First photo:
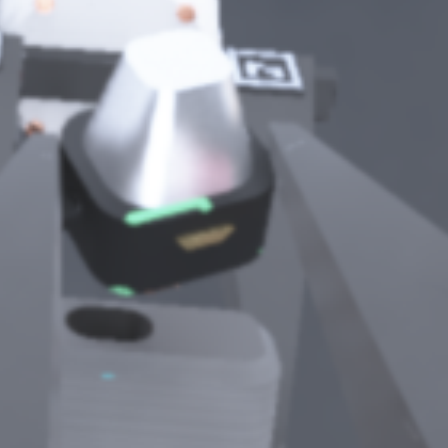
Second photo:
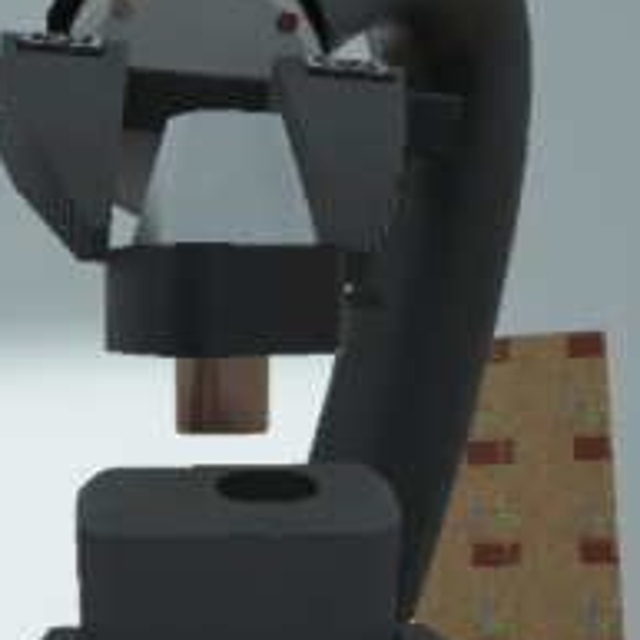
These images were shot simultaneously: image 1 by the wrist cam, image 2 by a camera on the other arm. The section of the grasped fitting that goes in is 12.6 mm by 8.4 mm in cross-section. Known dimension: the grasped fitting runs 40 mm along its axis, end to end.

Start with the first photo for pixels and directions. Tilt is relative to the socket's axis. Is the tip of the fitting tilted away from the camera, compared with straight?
Yes
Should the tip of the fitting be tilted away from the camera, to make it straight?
No
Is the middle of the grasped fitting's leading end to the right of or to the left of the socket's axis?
right
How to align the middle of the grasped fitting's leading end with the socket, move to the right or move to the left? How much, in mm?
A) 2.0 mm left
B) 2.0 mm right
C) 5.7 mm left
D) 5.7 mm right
C
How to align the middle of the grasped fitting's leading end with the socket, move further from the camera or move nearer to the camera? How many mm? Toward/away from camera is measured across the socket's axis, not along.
2.1 mm nearer
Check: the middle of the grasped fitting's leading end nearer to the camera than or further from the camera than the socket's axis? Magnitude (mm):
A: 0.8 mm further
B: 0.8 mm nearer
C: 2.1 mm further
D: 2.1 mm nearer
C
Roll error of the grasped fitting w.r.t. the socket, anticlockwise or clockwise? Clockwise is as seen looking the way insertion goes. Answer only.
anticlockwise
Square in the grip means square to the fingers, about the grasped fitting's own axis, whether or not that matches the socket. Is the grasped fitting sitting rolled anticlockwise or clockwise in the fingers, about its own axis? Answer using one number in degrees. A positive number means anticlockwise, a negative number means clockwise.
21
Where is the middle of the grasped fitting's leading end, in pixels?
[152, 270]
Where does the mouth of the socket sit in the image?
[109, 323]
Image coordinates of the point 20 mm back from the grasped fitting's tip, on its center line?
[164, 170]
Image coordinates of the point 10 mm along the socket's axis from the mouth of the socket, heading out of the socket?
[114, 263]
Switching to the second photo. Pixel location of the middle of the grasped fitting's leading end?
[222, 432]
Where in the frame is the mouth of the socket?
[266, 486]
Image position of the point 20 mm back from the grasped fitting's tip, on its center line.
[223, 275]
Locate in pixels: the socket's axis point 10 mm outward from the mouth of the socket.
[267, 416]
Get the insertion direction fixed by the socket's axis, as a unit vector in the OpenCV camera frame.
[0.04, 0.93, 0.38]
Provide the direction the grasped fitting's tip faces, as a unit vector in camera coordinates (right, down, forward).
[0.00, 1.00, 0.08]
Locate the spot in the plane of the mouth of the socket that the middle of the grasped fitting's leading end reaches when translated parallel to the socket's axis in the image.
[222, 492]
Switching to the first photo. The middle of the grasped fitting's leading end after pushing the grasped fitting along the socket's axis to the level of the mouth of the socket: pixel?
[147, 321]
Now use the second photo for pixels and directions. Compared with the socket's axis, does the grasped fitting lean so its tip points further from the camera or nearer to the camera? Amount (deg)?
18 degrees nearer
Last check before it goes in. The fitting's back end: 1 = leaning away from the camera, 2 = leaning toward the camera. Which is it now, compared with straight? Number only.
1
